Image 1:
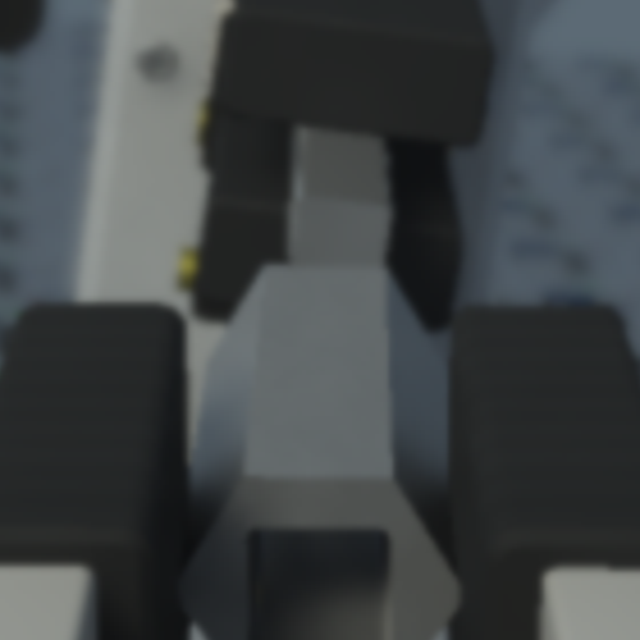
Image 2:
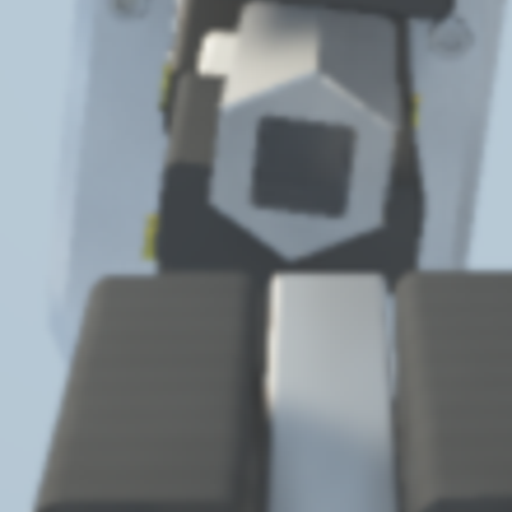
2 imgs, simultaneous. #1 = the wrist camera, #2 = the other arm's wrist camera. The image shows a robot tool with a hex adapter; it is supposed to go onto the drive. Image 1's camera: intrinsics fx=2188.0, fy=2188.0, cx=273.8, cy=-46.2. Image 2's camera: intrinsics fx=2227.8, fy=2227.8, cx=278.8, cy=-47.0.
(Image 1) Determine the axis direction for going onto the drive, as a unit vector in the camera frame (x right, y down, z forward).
[0.02, -0.22, 0.98]
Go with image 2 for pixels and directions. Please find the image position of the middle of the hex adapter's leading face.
(302, 167)
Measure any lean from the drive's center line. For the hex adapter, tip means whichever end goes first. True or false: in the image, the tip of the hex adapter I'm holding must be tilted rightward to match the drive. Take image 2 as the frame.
True
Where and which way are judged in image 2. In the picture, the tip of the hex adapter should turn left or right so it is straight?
right
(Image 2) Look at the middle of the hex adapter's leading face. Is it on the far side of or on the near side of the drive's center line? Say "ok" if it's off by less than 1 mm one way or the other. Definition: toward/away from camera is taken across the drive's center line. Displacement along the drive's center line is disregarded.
near side
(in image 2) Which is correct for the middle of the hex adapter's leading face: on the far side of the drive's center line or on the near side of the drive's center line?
near side
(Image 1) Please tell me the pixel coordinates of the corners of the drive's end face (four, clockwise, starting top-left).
(300, 194), (391, 207), (378, 293), (287, 281)
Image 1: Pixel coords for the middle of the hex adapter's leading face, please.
(325, 360)
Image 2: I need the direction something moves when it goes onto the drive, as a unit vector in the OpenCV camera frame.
[-0.02, 0.23, -0.97]
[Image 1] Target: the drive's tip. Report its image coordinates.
(339, 244)
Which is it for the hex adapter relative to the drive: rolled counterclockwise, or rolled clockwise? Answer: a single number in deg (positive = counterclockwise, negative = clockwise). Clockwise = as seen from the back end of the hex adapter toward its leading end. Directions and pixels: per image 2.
8
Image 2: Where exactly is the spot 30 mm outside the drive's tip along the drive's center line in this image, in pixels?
(327, 157)
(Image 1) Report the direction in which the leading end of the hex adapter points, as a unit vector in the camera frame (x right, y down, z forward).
[0.04, -0.25, 0.97]
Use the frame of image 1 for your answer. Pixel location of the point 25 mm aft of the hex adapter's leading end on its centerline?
(318, 588)
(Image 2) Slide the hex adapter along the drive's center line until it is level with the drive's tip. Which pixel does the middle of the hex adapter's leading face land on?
(300, 306)
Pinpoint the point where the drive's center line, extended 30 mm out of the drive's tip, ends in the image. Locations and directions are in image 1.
(344, 433)
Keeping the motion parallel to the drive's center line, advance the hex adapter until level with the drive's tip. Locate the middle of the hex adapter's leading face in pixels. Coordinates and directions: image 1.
(324, 219)
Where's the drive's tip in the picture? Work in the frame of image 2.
(329, 327)
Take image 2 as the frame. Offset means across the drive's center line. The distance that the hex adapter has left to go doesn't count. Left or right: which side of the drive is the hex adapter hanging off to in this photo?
left
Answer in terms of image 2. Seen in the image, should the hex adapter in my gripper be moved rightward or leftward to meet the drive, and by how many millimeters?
Rightward, 1.7 mm
